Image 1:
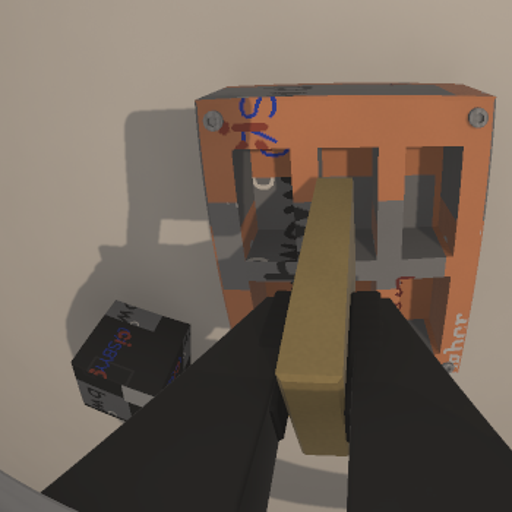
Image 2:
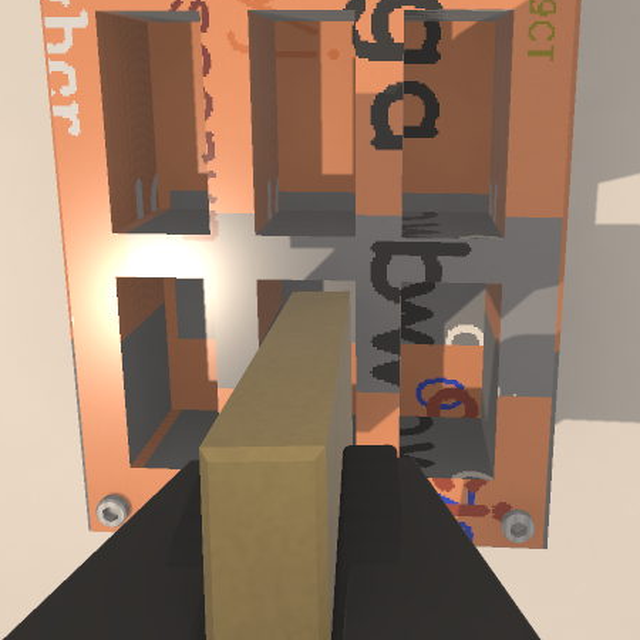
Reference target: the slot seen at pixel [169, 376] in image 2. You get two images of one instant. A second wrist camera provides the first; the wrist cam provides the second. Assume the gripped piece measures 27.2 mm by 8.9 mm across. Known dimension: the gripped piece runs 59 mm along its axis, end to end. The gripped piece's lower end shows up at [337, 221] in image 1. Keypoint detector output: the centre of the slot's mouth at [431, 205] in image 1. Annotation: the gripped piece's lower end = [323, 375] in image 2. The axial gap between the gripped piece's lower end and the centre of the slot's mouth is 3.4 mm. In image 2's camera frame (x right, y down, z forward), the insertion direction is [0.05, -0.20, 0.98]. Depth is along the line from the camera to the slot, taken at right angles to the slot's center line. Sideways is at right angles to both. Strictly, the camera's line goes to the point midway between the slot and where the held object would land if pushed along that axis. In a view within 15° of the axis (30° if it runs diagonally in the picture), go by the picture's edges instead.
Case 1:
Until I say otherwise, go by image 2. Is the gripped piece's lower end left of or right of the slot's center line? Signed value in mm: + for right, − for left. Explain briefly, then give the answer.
Tip at [323, 375], slot at [169, 376]
Gap along the axis ≈ 3.4 mm
Pushed straight in, it lands at [326, 366]
Its miss has a component of 132.5 px right
Scale that way ≈ 6.08 px/mm
Offset = 132.5 / 6.08 = 21.8 mm
=> 21.8

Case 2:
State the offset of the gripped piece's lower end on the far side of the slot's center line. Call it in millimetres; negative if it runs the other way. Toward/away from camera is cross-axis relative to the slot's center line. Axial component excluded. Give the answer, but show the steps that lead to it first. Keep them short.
Image 2: tip at [323, 375], slot at [169, 376]
Image 1: tip at [337, 221], slot at [431, 205]
Let g be the gap along the axis, d the offset away from image 2's camera, and s the offset to the right in image 2
s ≈ 21.8 mm
In image 2 it looks -13.7 mm out along the axis: 0.52 g + 0.84 d - 0.15 s = -13.7
In image 1 it looks -7.9 mm out along the axis: 0.45 g - 0.48 d - 0.75 s = -7.9
Solving: g = 3.3 mm, d = -14.5 mm
=> -14.5

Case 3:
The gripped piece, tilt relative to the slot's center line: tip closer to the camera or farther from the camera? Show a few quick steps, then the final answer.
Tip at [323, 375]
50 mm back along its center line: [282, 564]
If it were straight, that would be at [251, 631]
The difference has a component of 69.6 px closer to the camera
At about 10.22 px/mm, that's 69.6 / 10.22 = 6.8 mm
Its rear end leans asin(6.8 / 50) = 8° that way, so its tip points farther from the camera
=> Farther

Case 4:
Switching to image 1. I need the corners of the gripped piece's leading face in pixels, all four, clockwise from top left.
[320, 179], [349, 178], [353, 259], [327, 259]

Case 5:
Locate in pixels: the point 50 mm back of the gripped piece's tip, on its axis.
[322, 381]

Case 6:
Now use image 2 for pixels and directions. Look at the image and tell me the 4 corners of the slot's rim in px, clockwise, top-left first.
[115, 276], [212, 278], [221, 470], [130, 467]

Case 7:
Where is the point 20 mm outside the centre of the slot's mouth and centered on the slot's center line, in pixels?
[119, 440]

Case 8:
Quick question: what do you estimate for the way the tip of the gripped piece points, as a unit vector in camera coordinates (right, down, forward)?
[0.00, -0.07, 1.00]

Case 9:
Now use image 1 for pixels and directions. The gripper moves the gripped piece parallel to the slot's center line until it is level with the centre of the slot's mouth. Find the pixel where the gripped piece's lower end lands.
[337, 216]
